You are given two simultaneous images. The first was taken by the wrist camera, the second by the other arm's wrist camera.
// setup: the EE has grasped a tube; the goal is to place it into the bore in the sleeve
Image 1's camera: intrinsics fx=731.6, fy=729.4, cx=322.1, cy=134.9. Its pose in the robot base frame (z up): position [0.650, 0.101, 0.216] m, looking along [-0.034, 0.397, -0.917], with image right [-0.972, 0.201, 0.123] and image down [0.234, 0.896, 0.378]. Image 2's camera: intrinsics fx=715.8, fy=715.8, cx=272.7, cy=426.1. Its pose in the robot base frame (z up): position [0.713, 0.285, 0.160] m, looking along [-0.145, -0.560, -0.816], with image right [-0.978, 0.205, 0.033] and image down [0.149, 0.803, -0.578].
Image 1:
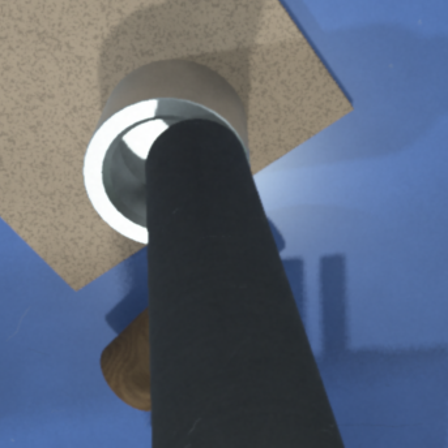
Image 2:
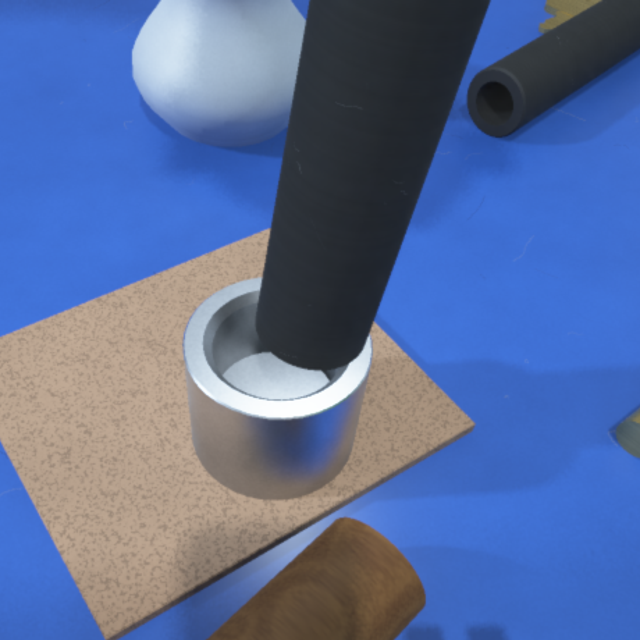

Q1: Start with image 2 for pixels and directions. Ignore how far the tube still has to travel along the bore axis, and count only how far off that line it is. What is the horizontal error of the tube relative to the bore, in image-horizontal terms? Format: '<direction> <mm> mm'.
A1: right 7.3 mm
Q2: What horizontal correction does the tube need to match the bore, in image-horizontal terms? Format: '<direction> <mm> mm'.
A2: left 7.3 mm
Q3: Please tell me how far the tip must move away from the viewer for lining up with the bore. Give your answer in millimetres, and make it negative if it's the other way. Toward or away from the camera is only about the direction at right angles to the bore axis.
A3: -4.0
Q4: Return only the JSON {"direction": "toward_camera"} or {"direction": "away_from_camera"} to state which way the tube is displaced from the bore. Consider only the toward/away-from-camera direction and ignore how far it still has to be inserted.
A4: {"direction": "away_from_camera"}
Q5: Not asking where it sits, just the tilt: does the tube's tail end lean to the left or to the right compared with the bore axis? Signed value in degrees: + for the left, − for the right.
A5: -6
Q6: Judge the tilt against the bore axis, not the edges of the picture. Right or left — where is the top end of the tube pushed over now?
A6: It is pushed over to the right.
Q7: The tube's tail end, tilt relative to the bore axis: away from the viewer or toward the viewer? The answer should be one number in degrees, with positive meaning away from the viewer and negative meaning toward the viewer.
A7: 1
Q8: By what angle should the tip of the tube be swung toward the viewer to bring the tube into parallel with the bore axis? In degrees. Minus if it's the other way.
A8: -1
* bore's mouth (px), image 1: (168, 175)
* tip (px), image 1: (196, 165)
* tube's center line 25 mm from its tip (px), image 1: (204, 209)
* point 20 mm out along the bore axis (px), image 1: (162, 211)
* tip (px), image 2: (311, 326)
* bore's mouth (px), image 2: (278, 341)
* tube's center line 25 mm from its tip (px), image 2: (334, 241)
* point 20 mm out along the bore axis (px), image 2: (281, 275)
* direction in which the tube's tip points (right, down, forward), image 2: [-0.14, 0.57, 0.81]
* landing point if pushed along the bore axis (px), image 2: (310, 331)
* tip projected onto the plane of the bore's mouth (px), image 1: (196, 162)
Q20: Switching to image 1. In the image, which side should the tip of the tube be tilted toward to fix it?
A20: Right
